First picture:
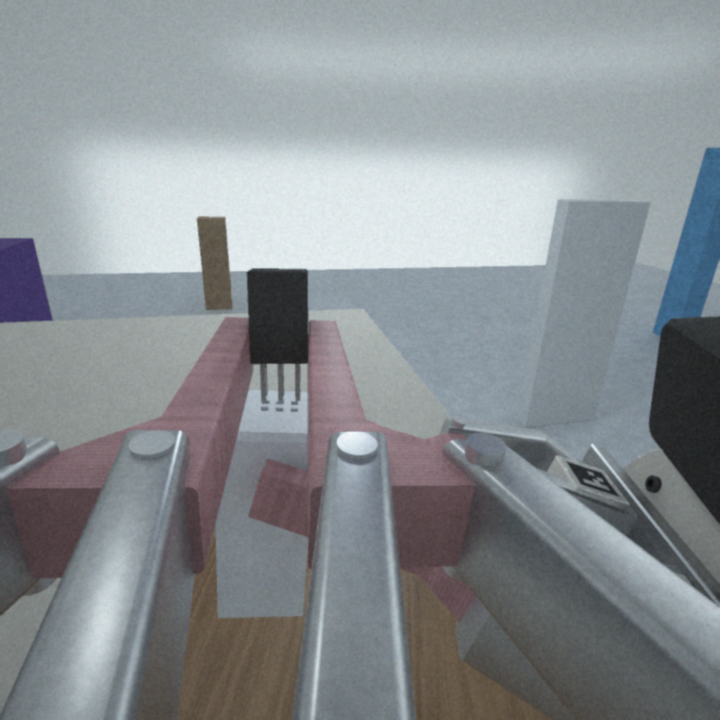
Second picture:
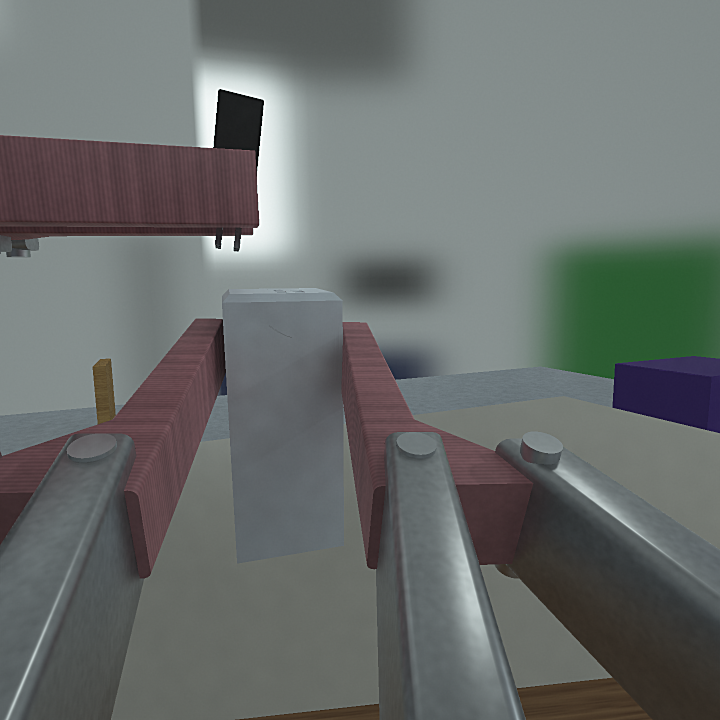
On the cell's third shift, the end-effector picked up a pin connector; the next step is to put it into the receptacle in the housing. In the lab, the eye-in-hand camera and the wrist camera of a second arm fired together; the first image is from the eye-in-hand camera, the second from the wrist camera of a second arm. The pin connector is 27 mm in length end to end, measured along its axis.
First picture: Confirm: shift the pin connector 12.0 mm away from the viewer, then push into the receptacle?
Not yet. Tilt the pin connector's rear end 3 degrees to the right and 8 degrees toward the viewer, pivoting on its tip. Then make that move, and slide it straight in.
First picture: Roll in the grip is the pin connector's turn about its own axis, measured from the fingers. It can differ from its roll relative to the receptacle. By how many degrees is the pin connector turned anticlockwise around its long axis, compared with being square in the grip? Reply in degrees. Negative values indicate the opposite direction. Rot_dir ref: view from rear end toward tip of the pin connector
0
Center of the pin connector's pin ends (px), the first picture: [281, 397]
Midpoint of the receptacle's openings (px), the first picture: [279, 405]
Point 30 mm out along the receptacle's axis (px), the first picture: [284, 284]
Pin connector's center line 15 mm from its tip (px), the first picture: [279, 328]
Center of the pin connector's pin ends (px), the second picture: [227, 248]
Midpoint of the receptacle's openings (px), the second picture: [289, 291]
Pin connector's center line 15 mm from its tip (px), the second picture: [234, 169]
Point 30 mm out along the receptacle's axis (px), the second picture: [284, 136]
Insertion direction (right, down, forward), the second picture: [0.00, 0.98, 0.20]
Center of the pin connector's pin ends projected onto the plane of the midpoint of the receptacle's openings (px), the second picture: [229, 292]
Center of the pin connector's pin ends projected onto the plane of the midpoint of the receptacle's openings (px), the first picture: [280, 432]
